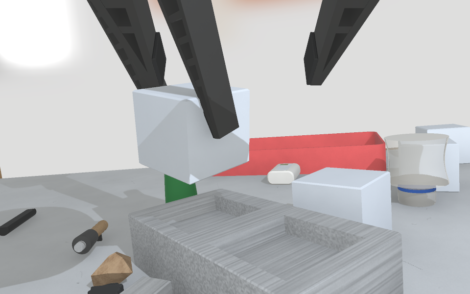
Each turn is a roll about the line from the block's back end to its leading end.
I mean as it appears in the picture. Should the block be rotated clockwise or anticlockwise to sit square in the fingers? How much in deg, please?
clockwise, 9 deg

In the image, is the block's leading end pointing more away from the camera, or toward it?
away
